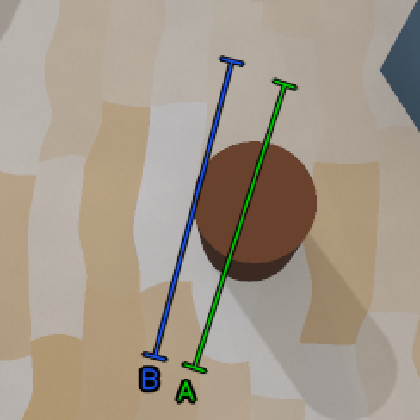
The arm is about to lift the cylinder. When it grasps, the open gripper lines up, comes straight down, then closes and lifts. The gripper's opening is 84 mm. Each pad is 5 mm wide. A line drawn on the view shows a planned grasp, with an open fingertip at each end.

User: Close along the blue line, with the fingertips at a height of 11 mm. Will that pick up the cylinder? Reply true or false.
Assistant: false
